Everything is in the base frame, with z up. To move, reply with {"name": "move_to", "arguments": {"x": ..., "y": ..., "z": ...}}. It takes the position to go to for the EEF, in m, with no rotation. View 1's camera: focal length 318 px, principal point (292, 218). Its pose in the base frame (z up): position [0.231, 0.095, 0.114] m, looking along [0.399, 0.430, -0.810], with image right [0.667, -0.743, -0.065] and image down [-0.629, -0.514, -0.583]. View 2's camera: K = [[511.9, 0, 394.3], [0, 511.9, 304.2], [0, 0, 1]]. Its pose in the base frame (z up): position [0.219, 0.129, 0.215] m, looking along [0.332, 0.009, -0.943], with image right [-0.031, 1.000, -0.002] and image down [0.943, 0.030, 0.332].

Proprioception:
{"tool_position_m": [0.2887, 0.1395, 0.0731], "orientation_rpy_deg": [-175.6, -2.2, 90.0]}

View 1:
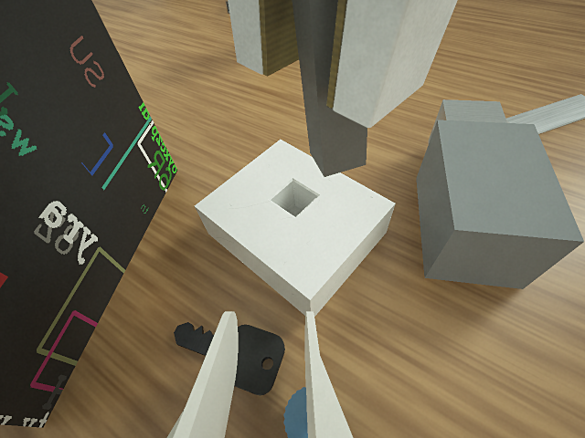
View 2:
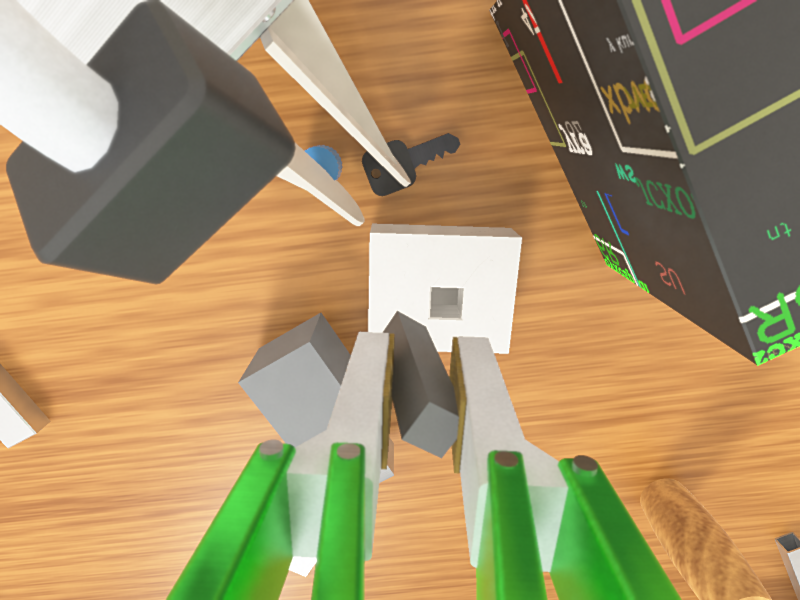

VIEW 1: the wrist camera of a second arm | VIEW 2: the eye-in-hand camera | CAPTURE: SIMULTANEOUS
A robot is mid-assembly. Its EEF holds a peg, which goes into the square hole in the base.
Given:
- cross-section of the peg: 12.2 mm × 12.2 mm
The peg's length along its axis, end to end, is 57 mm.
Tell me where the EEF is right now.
[0.2887, 0.1395, 0.0731]
